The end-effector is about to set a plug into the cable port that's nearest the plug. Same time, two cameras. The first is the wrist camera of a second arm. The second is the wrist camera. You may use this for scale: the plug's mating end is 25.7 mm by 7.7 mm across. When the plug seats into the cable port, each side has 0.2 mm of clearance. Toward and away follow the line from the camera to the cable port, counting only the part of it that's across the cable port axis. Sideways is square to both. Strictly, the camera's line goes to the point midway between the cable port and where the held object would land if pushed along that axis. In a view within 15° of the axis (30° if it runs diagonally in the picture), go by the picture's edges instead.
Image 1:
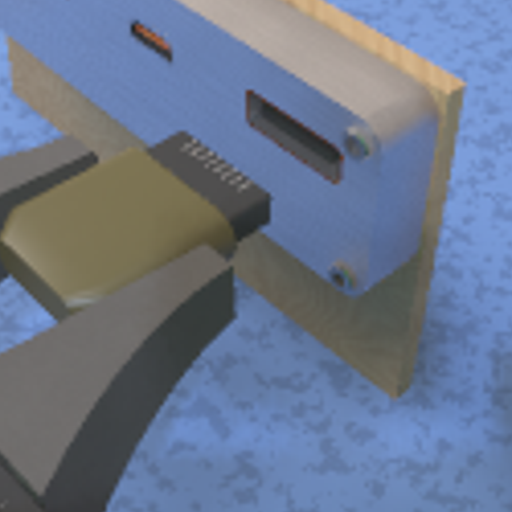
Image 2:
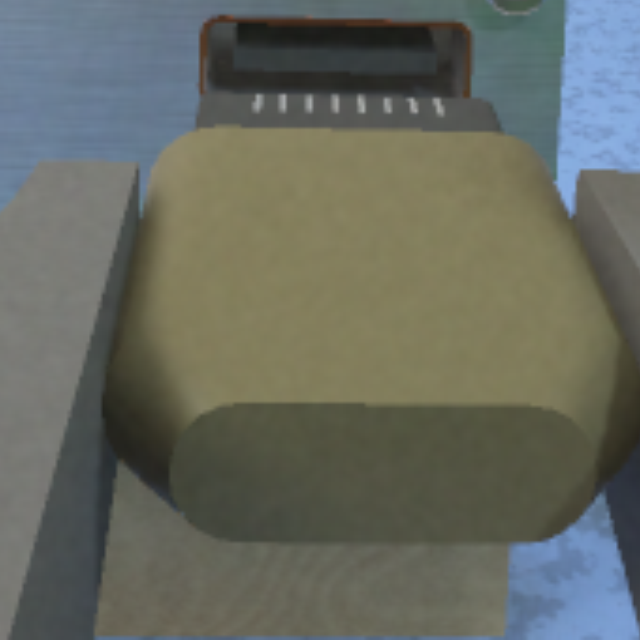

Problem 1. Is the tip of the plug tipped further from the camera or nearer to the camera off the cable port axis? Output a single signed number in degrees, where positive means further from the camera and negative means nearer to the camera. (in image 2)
0

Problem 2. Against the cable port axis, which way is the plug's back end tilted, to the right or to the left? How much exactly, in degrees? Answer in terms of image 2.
0°

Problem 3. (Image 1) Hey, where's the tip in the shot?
(225, 175)

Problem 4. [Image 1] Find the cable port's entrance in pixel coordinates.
(292, 136)

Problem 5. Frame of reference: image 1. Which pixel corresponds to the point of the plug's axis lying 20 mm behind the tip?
(143, 222)

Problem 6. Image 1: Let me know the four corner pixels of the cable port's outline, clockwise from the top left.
(248, 90), (341, 152), (338, 184), (247, 121)

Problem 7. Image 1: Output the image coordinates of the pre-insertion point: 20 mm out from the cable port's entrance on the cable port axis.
(216, 180)

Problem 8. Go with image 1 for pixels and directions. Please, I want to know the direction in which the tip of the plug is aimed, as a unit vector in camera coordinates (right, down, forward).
[0.74, -0.38, 0.56]

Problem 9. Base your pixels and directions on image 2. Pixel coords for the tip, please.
(345, 137)

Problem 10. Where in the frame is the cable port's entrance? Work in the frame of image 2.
(336, 63)

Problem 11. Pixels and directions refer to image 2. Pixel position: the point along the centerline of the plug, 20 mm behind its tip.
(358, 251)

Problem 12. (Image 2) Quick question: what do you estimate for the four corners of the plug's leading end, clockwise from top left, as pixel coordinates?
(198, 91), (494, 97), (489, 182), (196, 176)

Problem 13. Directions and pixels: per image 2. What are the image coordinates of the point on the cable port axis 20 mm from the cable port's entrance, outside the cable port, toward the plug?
(346, 147)

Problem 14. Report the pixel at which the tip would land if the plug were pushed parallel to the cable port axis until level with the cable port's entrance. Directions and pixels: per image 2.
(336, 63)

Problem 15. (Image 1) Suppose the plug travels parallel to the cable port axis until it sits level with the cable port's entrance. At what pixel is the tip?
(292, 136)
